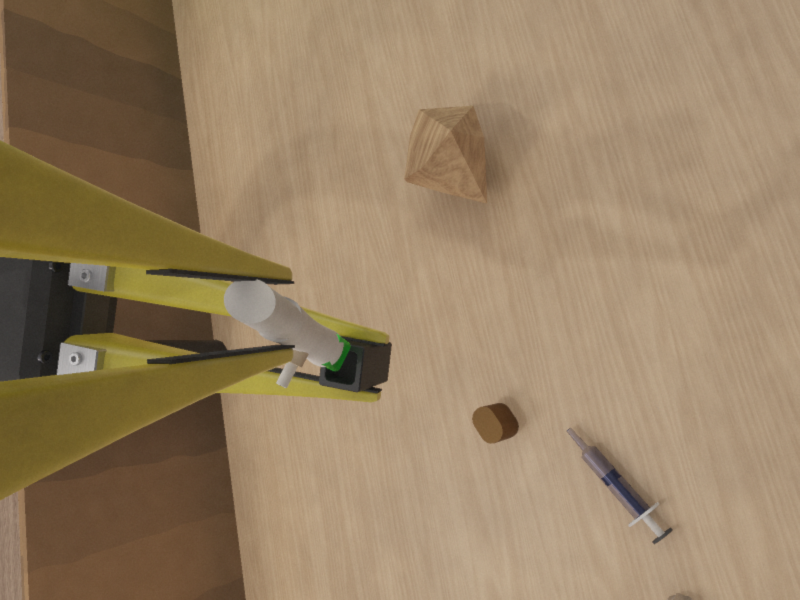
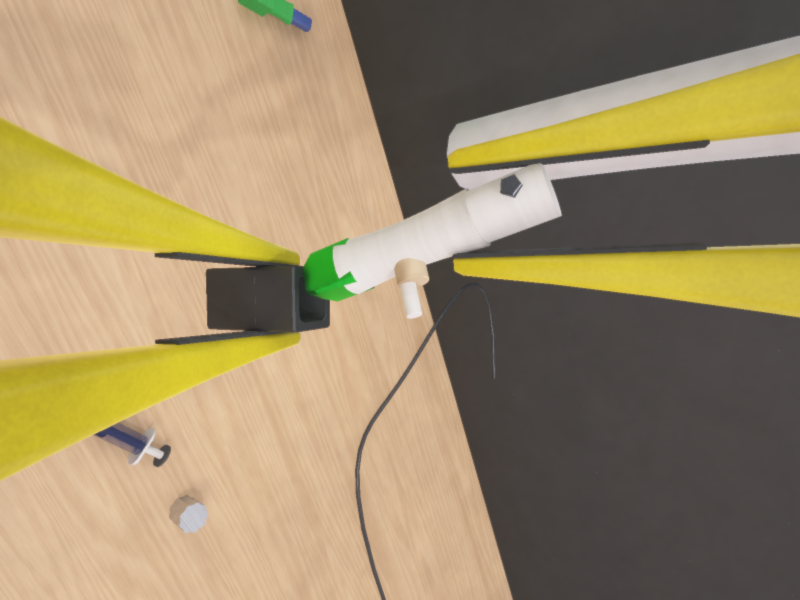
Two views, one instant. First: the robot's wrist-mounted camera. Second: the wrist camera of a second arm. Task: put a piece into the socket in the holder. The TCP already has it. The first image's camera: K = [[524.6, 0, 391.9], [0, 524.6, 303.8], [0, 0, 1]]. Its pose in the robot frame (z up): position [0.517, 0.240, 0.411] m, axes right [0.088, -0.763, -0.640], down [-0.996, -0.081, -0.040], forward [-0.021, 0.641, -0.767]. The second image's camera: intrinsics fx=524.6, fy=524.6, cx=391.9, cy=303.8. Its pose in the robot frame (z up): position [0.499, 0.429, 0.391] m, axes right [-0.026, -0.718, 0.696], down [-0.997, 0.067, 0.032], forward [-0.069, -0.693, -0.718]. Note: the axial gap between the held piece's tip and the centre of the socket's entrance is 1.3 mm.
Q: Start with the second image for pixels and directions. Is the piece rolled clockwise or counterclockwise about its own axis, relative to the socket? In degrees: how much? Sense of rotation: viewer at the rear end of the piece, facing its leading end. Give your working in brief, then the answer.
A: Across its leading end, its midline runs from (311, 268) to (315, 296)
Matched to the socket, that would run from (309, 268) to (317, 296)
So it's rolled about 14° clockwise
So: 14° clockwise
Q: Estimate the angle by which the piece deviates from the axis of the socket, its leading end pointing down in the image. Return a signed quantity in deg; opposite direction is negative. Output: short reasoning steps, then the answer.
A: Leading end at (313, 282)
50 mm back along its center line: (527, 198)
If it were straight, that would be at (538, 279)
The difference has a component of 82.5 px up in the image
At about 5.37 px/mm, that's 82.5 / 5.37 = 15.4 mm
Its rear end leans asin(15.4 / 50) = 18° that way, so its leading end points down in the image
So: 18
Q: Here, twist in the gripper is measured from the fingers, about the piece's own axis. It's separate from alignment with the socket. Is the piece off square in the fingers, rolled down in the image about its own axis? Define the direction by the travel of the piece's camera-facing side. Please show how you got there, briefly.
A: Across its leading end, its midline runs from (311, 268) to (315, 296)
Square in the fingers, that would run from (307, 268) to (318, 296)
So it's rolled about 23° up in the image
So: no
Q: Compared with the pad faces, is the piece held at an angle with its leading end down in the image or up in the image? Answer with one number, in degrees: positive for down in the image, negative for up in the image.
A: 17
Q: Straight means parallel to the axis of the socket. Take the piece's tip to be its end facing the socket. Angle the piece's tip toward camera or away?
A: away
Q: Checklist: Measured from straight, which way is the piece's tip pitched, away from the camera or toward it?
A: The tip is pitched 2° toward the camera.
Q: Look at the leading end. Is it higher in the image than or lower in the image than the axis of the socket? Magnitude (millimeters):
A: 3.6 mm higher
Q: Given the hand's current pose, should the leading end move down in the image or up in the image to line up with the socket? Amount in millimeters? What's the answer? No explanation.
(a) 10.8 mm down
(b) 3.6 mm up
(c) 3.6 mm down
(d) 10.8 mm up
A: c
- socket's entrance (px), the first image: (340, 366)
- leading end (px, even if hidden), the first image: (335, 354)
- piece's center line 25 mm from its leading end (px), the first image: (303, 334)
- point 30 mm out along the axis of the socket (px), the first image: (292, 377)
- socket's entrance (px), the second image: (313, 298)
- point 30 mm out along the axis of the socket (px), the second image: (434, 298)
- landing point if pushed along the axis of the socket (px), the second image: (308, 282)
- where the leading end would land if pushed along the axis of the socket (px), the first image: (337, 354)
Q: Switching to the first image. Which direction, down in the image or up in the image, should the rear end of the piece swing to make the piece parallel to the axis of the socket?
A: down
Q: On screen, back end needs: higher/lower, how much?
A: Lower, 16°
